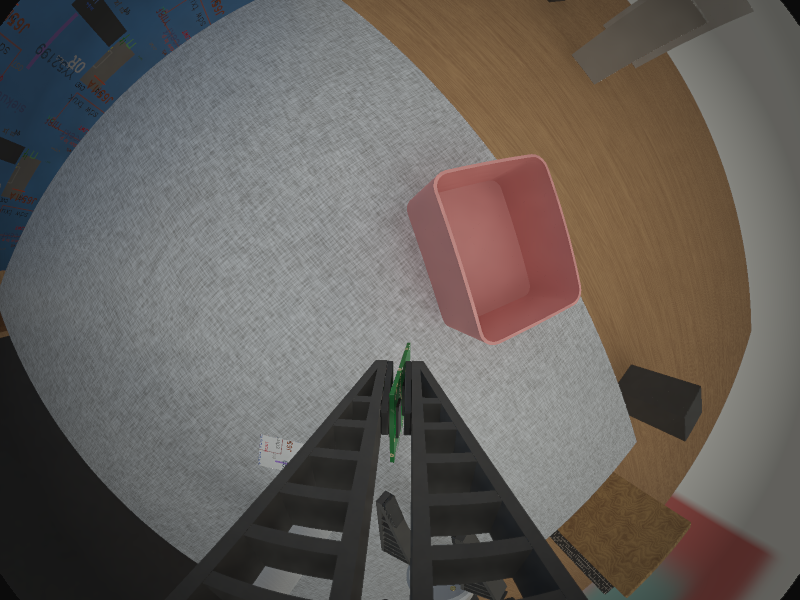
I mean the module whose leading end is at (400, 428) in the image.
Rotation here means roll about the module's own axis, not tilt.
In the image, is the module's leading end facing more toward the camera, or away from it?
Away
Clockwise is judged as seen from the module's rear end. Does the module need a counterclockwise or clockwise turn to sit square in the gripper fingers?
Counterclockwise
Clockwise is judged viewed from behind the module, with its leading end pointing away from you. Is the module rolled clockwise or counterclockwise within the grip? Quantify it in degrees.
Clockwise, 7°
